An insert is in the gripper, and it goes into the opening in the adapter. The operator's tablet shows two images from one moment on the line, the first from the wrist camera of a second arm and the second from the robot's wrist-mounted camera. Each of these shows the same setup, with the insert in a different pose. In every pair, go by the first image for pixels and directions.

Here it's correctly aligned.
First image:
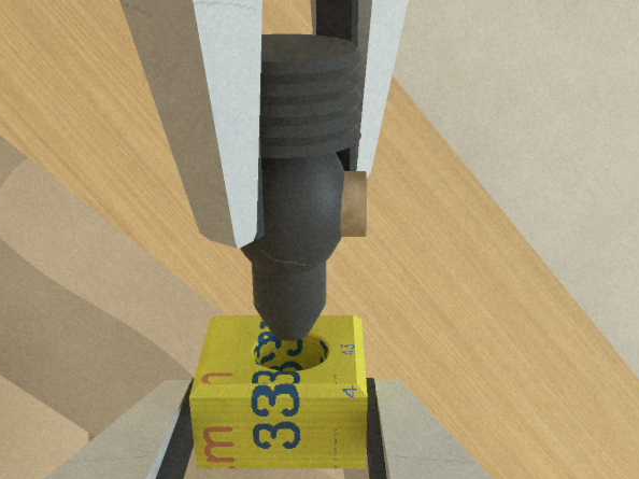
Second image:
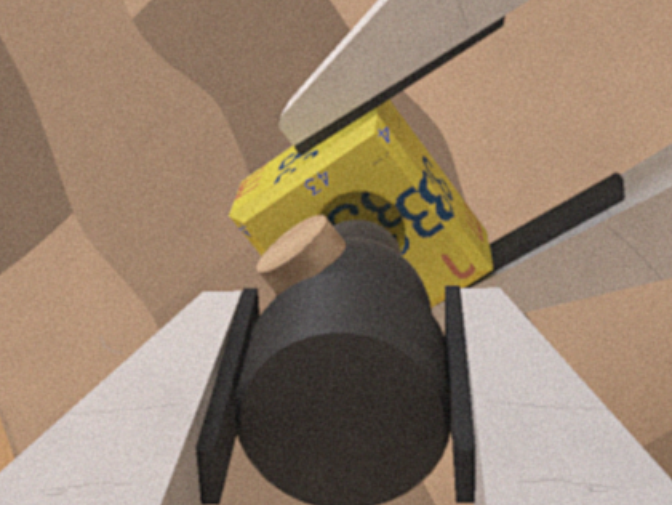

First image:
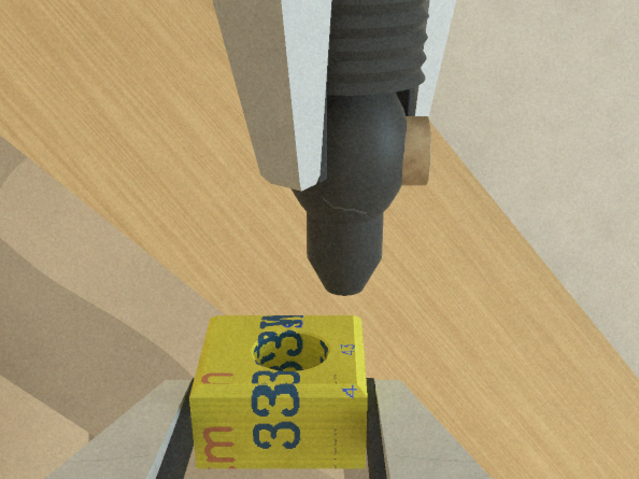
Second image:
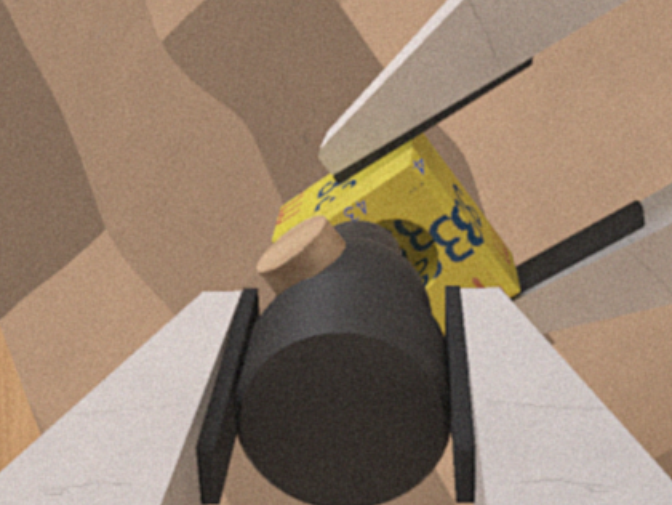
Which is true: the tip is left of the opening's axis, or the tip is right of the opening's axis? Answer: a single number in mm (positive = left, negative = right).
-9.0
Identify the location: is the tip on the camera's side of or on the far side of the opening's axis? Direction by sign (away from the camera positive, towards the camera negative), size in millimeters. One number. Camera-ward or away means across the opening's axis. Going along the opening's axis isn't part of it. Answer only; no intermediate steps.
-0.5

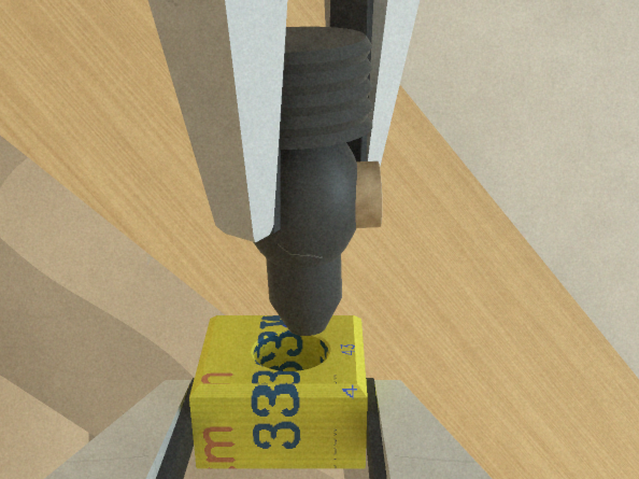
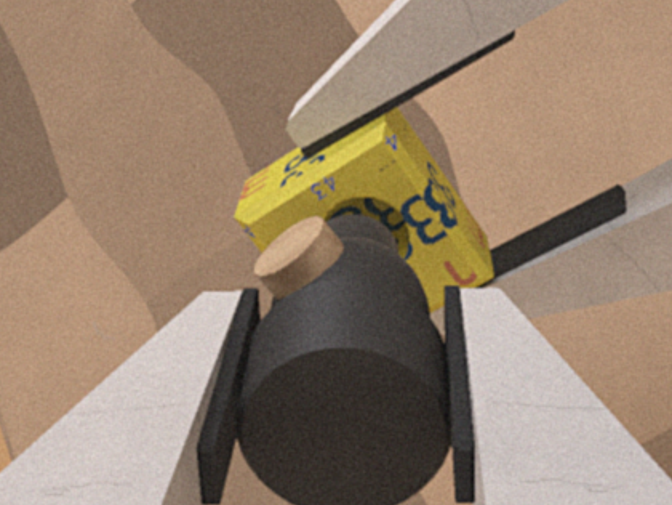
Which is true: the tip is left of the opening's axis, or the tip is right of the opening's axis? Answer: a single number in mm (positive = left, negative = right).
-2.8
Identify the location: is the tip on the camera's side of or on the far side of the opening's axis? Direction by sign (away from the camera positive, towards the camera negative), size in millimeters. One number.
-0.6
